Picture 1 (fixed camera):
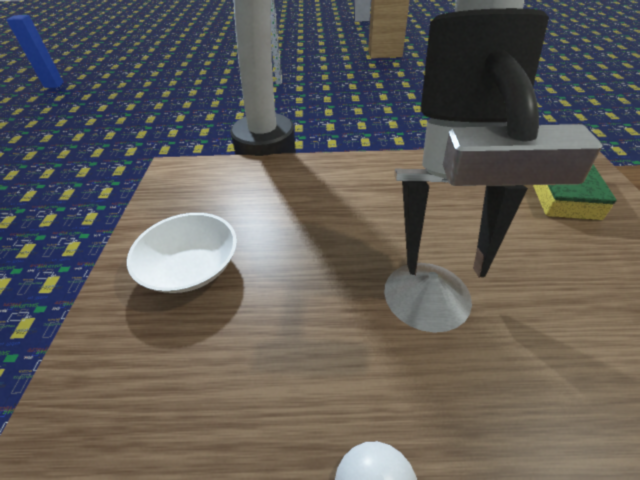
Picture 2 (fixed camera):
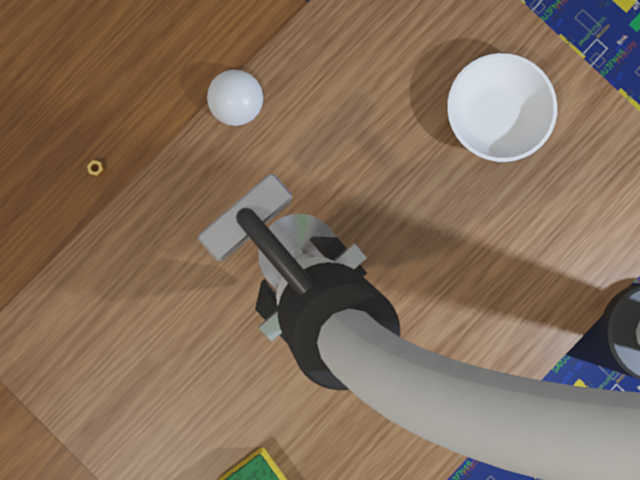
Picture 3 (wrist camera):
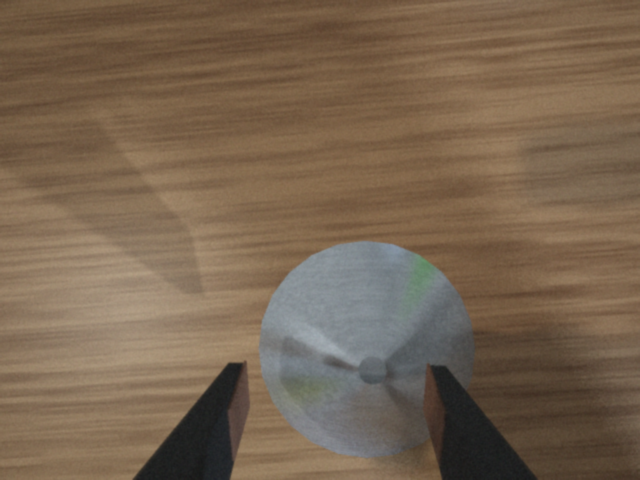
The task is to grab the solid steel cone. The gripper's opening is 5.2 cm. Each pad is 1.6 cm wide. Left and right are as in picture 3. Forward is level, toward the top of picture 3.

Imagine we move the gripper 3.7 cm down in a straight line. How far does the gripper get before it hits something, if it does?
About 0.9 cm
